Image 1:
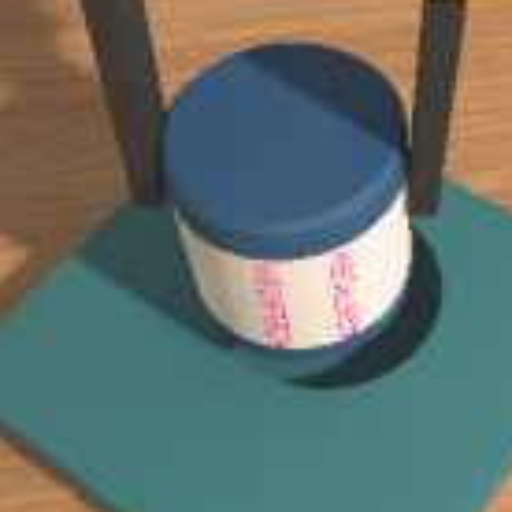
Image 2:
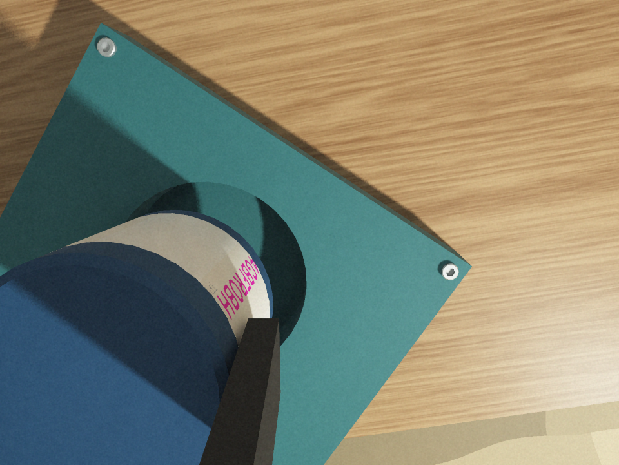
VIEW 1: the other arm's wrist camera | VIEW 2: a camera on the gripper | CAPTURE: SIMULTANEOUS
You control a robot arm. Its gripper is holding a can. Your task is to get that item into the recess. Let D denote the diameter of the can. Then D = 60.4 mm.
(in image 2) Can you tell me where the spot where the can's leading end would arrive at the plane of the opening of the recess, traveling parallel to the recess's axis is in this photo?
x=191, y=289

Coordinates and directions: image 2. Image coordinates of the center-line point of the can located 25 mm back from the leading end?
x=153, y=329

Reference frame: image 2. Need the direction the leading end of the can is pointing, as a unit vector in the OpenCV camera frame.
[0.07, -0.19, 0.98]

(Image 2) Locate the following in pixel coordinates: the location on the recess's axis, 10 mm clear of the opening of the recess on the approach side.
x=200, y=290

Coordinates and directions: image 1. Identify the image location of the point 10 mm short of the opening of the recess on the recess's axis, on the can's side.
x=324, y=267

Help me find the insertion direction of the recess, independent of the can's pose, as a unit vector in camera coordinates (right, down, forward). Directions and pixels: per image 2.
[0.04, -0.20, 0.98]

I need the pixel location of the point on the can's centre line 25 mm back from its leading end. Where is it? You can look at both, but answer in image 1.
x=295, y=221

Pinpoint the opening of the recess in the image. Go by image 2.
x=207, y=281

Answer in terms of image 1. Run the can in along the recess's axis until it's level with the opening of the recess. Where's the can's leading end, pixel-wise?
x=306, y=294

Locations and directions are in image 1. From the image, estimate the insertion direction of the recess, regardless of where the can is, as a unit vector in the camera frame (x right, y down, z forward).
[0.07, 0.50, 0.87]

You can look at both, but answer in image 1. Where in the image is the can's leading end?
x=304, y=273

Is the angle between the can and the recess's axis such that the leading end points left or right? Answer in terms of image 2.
right

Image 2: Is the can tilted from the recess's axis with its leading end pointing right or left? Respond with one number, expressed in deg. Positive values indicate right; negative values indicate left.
2.1

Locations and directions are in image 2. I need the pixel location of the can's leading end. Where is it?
x=182, y=300

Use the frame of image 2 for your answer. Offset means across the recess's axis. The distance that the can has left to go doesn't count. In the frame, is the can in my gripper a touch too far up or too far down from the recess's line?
down

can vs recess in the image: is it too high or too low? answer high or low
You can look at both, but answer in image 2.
low

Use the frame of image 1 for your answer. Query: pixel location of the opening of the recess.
x=326, y=286

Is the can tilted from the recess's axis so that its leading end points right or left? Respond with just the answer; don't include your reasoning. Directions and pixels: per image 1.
right

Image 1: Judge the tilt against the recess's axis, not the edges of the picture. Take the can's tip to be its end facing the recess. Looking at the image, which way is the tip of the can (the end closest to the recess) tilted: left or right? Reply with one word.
right
